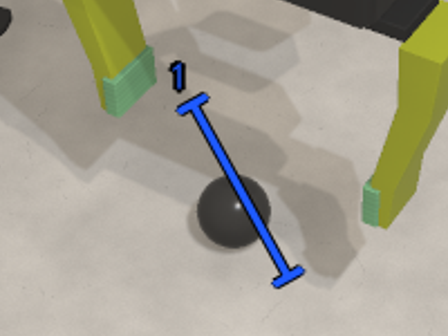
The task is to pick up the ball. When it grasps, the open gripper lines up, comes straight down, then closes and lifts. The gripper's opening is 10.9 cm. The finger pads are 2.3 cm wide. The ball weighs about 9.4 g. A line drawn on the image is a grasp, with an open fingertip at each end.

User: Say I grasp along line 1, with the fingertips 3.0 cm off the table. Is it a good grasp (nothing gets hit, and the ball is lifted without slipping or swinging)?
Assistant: No.
